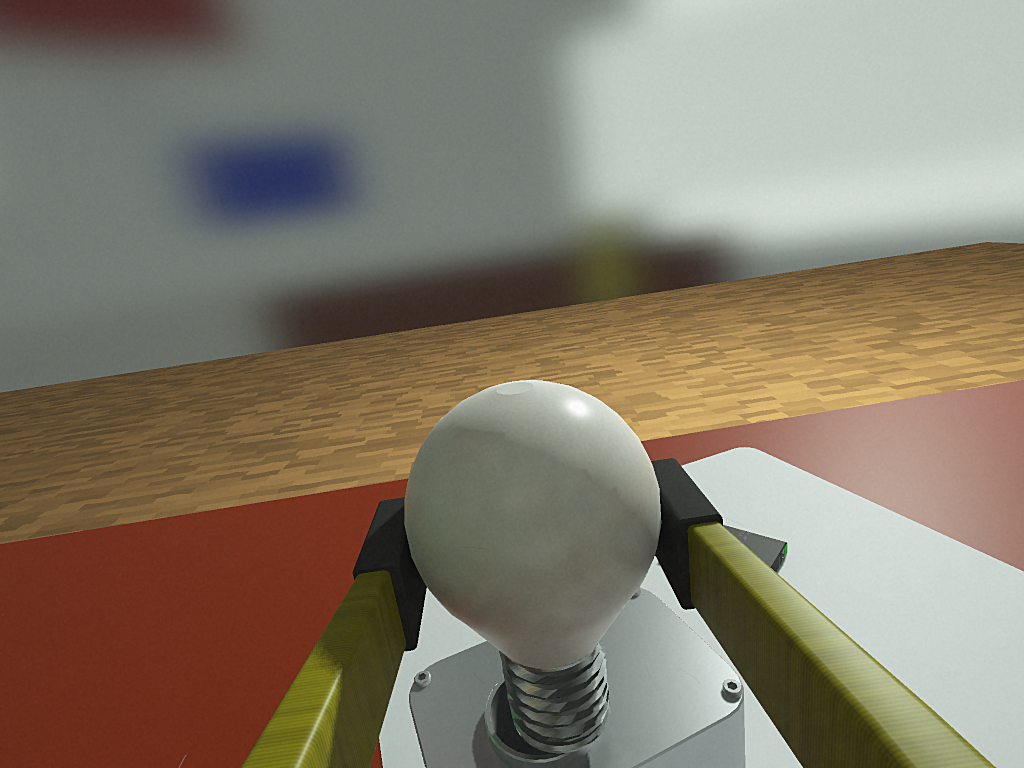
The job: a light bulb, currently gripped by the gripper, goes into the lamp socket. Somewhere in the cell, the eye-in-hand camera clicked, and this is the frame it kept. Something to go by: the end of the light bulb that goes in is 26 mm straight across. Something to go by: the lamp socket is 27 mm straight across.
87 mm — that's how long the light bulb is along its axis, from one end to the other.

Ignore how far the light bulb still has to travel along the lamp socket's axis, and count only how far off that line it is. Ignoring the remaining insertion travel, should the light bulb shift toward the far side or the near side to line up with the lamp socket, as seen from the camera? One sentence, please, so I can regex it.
It should shift toward the far side.

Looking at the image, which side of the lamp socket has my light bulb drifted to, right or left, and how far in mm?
Right, 5 mm

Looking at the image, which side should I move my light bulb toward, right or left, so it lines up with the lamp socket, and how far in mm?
Left, 5 mm

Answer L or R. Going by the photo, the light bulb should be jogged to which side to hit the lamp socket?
L
